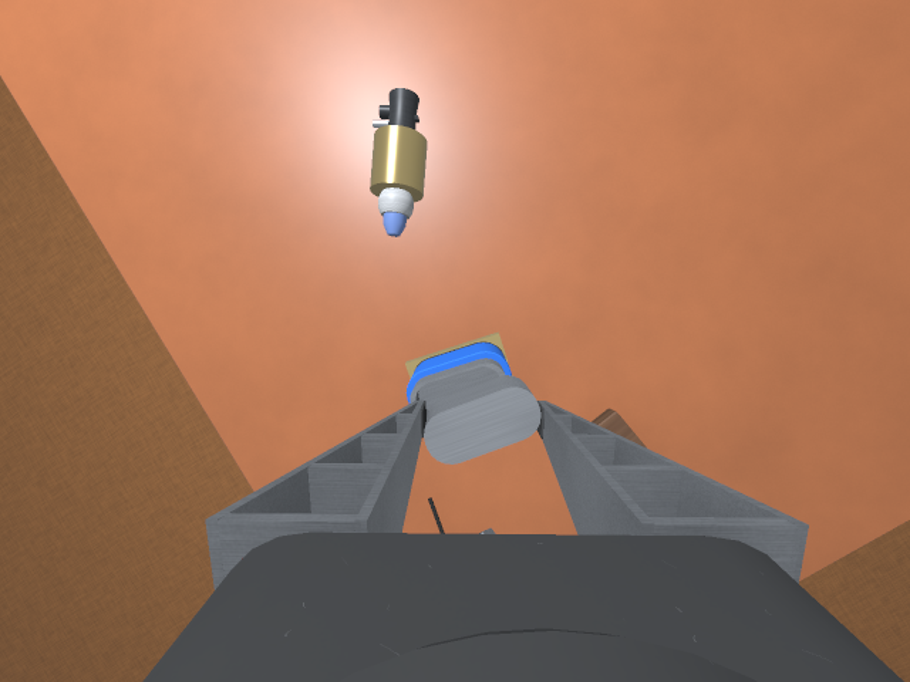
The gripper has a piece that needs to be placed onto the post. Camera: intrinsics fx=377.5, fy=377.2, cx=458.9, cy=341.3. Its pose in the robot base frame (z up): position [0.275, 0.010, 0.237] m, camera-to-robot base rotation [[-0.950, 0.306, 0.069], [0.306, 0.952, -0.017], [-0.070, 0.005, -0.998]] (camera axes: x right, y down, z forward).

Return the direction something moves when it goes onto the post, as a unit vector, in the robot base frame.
[0.00, -0.18, -0.98]
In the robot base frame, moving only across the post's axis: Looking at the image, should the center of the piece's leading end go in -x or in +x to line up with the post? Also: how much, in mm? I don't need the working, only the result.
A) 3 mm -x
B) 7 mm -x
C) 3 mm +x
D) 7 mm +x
D
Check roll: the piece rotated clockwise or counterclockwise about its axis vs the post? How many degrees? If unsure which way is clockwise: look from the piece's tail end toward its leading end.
3 degrees counterclockwise
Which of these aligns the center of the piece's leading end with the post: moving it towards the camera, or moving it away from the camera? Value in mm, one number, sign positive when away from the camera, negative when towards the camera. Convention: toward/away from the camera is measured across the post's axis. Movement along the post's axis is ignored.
-9
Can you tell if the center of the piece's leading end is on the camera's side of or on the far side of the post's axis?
far side
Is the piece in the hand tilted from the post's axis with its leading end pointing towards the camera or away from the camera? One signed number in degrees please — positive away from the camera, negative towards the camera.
+2
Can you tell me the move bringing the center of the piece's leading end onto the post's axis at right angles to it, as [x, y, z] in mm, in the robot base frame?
[7.4, -11.1, 2.0]
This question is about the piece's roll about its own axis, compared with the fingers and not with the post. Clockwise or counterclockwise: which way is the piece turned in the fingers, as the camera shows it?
counterclockwise
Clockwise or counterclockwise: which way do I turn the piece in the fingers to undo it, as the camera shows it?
clockwise
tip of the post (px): (458, 393)
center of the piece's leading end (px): (479, 409)
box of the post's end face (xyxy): [410, 363, 507, 422]
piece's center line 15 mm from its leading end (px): (481, 420)
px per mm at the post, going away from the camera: 1.9
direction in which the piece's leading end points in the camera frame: [-0.01, -0.14, 0.99]
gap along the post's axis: 1 mm
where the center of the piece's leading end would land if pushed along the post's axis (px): (479, 409)
